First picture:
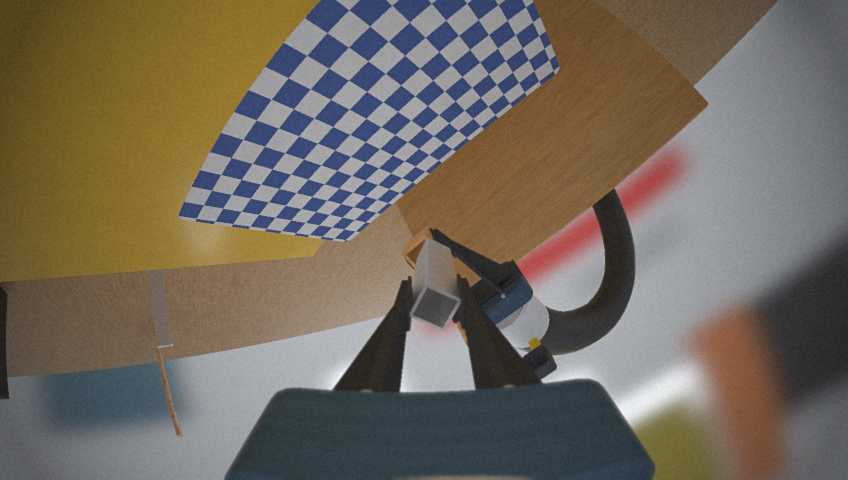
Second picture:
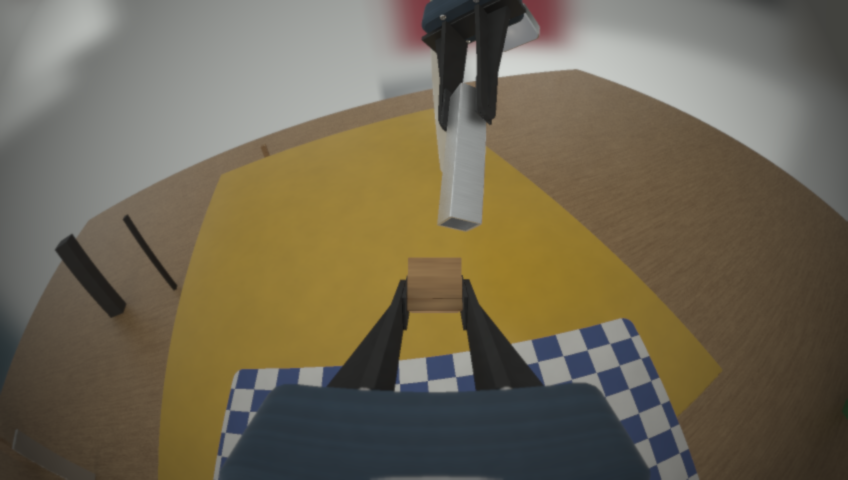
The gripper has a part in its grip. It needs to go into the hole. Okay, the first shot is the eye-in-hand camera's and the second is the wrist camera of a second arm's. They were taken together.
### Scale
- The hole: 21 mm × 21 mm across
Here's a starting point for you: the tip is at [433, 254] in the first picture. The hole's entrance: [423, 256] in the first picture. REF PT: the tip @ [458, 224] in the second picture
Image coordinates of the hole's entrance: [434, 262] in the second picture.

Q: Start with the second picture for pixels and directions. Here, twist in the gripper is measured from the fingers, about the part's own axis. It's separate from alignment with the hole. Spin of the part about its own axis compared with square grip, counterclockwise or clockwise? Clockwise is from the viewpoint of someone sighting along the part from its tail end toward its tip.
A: clockwise
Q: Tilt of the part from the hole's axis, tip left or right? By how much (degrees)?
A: left, 6 degrees
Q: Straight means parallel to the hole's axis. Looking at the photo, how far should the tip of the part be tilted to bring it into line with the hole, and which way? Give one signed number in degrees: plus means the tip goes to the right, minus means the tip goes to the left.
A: 6°
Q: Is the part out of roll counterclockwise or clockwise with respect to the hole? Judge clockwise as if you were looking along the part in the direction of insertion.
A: counterclockwise
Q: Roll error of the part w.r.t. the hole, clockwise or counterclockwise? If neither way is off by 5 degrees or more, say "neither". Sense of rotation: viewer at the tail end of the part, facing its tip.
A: counterclockwise
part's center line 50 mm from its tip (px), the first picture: [434, 276]
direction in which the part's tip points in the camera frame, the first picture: [0.02, -0.24, 0.97]
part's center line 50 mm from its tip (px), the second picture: [464, 149]
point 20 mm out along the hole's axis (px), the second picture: [434, 227]
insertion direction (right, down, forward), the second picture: [0.00, 0.97, -0.26]
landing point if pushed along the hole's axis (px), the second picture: [460, 262]
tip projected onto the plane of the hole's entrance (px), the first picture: [435, 245]
